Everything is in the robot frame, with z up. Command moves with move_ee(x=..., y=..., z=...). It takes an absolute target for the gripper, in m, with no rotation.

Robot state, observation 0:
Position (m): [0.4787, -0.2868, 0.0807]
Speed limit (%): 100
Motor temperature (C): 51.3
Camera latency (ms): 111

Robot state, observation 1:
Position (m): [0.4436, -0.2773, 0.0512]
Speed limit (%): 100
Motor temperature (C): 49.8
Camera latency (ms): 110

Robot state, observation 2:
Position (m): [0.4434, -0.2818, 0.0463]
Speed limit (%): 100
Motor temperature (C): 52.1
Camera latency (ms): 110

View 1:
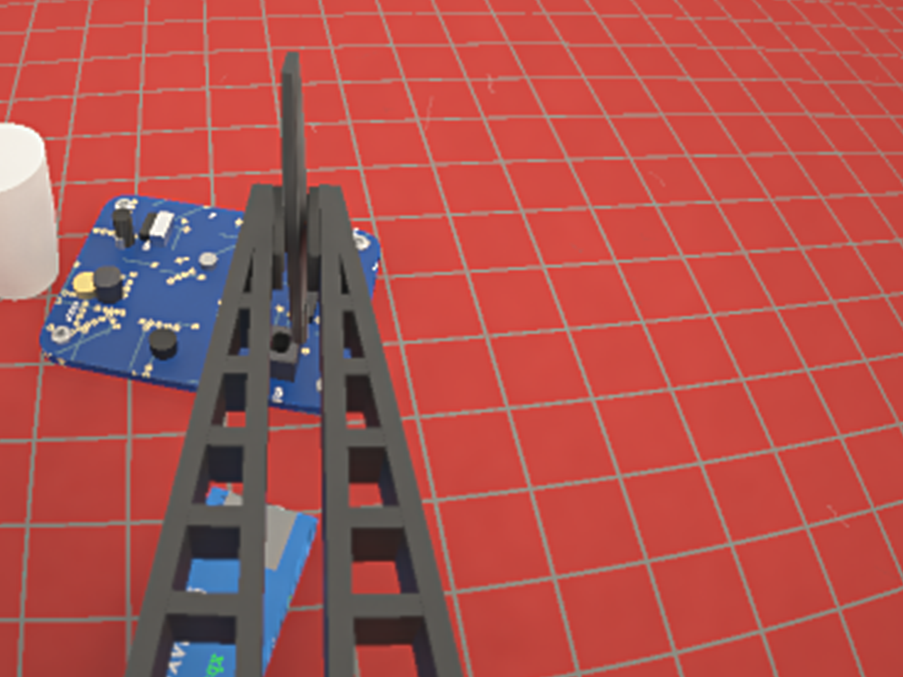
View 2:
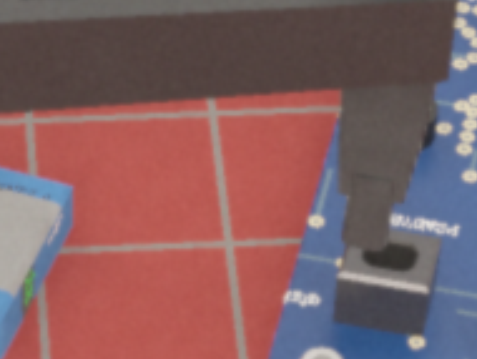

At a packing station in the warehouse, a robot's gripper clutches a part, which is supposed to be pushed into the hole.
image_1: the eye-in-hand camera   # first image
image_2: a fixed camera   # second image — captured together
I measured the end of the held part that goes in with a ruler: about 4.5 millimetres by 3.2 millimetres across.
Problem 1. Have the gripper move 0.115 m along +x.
move_ee(x=0.5584, y=-0.2818, z=0.0463)
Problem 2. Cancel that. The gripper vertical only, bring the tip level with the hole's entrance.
move_ee(x=0.4434, y=-0.2818, z=0.0405)
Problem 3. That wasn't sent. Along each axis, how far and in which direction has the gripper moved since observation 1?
[-0.0002, -0.0045, -0.0049]
